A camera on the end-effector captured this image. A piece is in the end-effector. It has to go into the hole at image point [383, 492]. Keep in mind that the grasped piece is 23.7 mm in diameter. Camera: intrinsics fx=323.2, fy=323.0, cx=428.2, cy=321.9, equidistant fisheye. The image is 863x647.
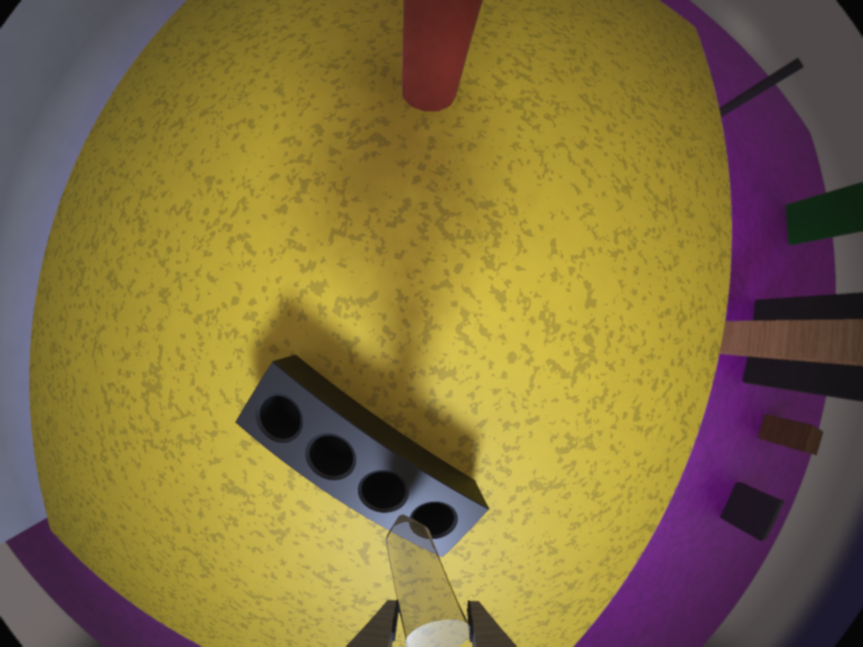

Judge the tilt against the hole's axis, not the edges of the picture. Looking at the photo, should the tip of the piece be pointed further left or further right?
It should be pointed further right.
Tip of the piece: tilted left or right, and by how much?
Left by 7°
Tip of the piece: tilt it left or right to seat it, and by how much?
Right by 7°
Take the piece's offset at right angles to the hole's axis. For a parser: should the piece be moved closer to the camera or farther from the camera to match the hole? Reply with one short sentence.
It should be moved closer to the camera.
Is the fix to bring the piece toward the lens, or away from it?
Toward the lens, 12.8 mm.
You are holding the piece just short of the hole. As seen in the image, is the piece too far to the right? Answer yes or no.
Yes
